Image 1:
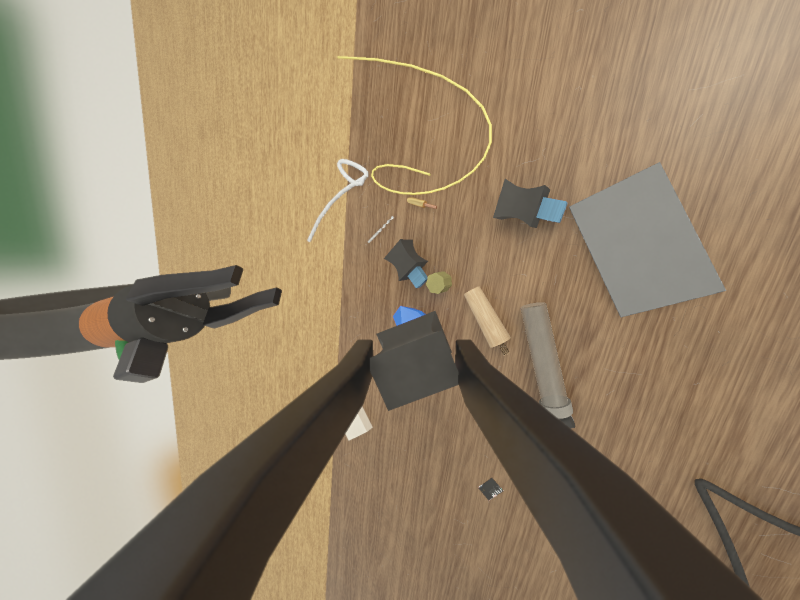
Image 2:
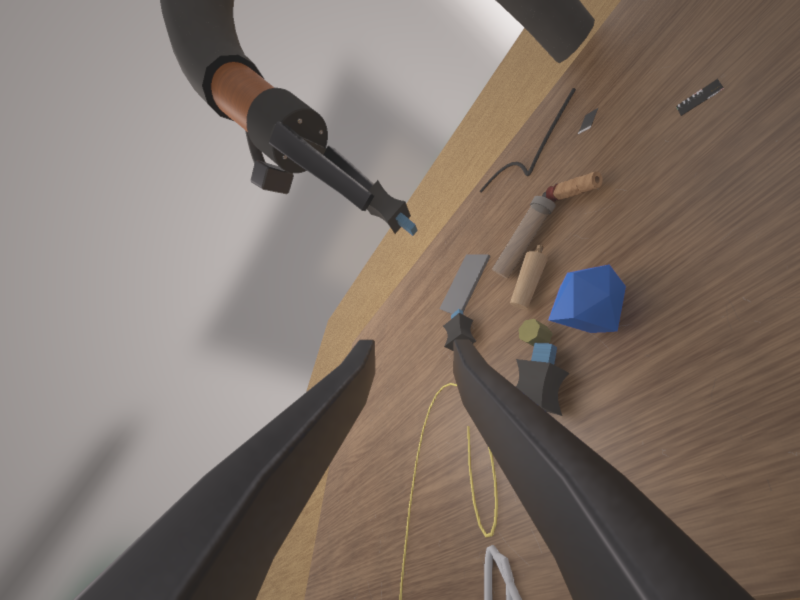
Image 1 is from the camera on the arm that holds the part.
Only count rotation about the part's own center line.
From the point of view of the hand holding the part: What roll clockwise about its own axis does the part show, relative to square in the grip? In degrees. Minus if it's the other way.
-22.0
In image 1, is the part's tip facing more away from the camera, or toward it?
Away
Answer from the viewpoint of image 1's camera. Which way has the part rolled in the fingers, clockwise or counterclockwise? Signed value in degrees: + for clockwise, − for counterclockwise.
-22.0
